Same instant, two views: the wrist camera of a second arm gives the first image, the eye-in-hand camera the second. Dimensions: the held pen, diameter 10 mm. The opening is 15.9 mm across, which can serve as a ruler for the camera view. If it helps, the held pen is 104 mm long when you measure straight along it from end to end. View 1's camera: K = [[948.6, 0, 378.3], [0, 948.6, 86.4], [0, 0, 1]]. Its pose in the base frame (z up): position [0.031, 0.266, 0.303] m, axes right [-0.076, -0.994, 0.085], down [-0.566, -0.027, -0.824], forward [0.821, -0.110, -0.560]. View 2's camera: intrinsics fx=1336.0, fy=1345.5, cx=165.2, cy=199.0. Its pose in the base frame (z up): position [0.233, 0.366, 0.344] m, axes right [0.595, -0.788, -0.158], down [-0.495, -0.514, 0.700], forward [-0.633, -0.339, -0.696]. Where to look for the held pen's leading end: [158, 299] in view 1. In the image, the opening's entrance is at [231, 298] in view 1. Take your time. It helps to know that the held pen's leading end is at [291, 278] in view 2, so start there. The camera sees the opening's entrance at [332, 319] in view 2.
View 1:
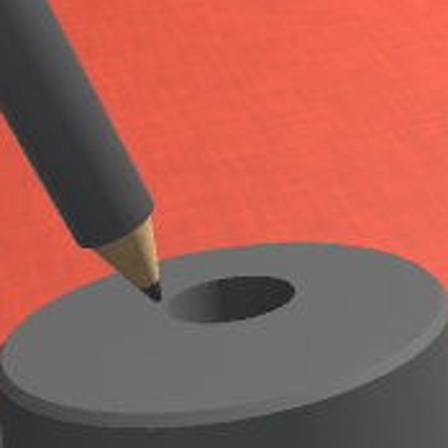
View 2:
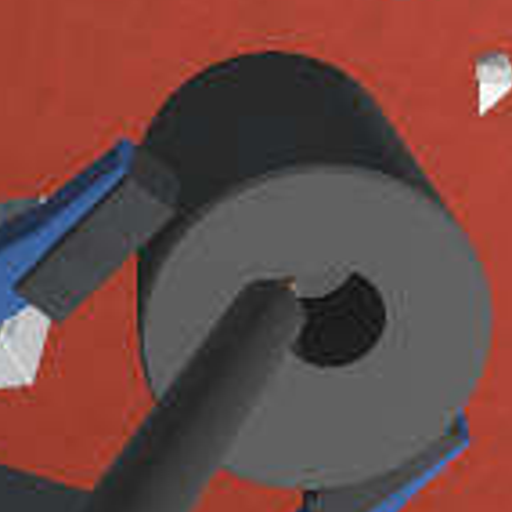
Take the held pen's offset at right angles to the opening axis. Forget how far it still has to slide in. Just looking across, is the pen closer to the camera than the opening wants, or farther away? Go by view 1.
farther away
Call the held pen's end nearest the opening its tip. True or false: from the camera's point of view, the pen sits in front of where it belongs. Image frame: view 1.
False
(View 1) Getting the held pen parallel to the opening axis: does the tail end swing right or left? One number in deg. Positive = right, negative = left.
18
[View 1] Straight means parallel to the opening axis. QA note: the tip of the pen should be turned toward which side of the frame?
Left
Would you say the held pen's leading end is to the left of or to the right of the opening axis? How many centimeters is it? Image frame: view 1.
0.88 cm left
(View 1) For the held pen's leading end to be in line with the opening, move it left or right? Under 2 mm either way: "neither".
right
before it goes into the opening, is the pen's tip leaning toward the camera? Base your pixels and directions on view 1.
no
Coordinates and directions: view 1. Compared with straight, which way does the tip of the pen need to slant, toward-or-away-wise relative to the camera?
Toward the camera
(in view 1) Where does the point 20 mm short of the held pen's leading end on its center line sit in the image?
[85, 167]
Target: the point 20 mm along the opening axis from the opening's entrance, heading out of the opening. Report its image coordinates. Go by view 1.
[213, 139]
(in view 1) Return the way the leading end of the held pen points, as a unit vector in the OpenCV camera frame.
[0.33, 0.86, 0.39]
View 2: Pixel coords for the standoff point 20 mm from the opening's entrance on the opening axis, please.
[354, 381]
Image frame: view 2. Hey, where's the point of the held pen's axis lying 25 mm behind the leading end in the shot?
[241, 353]
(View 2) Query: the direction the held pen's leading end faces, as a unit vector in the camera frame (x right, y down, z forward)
[0.34, -0.33, 0.88]
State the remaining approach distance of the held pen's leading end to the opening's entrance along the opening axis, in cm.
0.03 cm
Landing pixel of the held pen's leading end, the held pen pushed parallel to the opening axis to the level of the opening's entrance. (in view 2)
[291, 278]
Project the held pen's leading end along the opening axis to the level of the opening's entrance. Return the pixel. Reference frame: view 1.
[158, 302]
